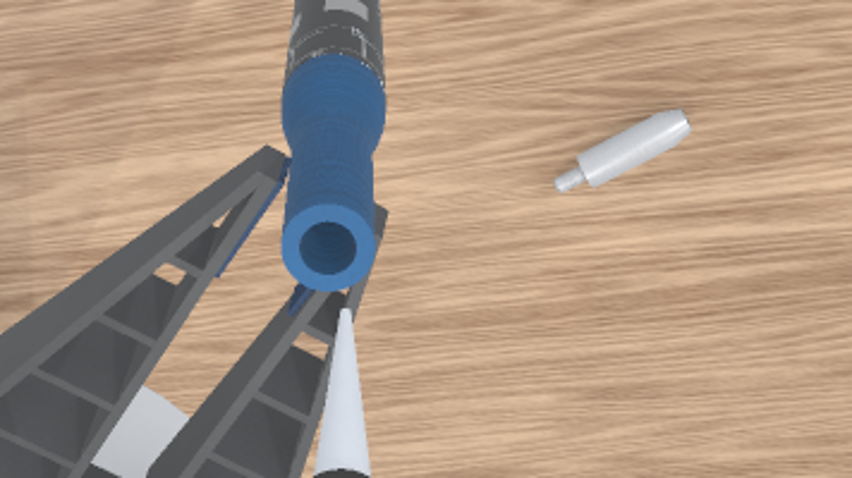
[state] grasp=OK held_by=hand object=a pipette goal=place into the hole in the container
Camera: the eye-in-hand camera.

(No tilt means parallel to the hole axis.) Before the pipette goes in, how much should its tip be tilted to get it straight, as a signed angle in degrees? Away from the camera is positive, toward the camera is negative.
+7°

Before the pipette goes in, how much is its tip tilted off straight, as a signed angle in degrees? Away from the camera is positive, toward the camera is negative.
-7°

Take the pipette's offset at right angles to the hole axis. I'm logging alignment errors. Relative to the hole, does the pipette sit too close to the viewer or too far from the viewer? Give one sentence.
It sits too far from the viewer.

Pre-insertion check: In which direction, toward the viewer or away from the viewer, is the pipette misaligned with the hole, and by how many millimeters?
Away from the viewer, 2.6 mm
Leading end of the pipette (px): (345, 312)
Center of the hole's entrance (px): (328, 248)
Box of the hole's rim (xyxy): [299, 221, 356, 274]
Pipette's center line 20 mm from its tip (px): (343, 396)
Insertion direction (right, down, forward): [0.02, -0.47, 0.88]
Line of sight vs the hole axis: 22°
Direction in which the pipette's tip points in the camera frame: [0.02, -0.58, 0.82]
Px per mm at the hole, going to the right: 6.9
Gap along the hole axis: 16.4 mm
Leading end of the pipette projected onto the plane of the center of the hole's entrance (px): (346, 265)
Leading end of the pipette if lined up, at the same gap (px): (326, 294)
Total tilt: 7°
